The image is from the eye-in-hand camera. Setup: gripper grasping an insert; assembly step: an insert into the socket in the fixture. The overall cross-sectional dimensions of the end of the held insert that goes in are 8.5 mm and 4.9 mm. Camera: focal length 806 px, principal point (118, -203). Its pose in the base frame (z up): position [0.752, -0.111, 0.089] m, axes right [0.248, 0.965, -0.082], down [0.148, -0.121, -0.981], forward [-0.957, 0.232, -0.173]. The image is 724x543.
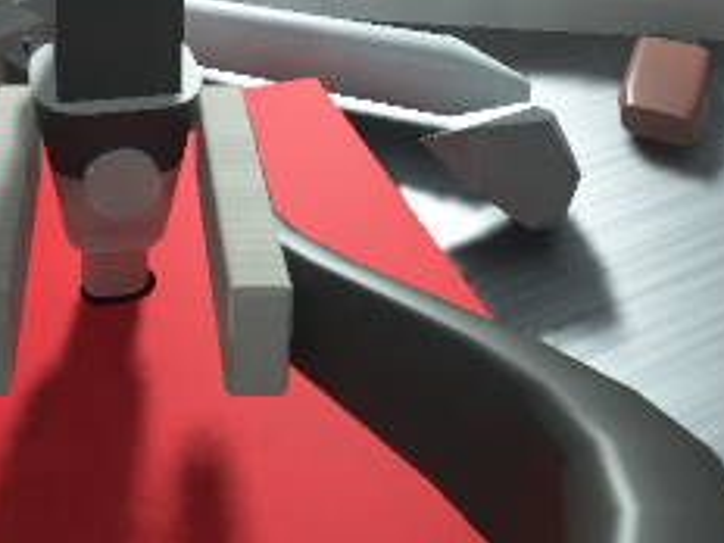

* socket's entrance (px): (117, 284)
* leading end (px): (114, 280)
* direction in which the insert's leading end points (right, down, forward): [0.00, 0.97, 0.23]
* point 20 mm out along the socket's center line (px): (104, 140)
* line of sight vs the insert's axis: 46°
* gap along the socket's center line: 0.4 mm
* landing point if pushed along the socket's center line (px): (114, 283)
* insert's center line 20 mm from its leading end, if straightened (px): (100, 135)
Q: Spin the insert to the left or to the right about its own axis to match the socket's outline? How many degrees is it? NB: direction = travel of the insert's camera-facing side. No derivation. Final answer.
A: 0°
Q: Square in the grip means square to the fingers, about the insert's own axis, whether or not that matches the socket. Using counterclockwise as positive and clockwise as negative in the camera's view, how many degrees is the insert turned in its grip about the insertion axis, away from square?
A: +7°
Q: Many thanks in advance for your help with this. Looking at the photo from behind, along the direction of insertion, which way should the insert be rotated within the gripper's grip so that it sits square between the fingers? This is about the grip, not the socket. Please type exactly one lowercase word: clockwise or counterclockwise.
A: clockwise
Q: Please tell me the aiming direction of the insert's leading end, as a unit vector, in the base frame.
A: [-0.07, -0.07, -1.00]
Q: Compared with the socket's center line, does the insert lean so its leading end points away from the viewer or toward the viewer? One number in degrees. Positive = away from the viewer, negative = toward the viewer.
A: 3
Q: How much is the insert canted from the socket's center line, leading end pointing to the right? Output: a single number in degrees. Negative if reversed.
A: -4
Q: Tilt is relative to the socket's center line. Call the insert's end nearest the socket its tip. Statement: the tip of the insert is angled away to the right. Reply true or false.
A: false
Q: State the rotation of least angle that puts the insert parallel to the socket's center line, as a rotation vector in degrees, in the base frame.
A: [4, -4, 0]
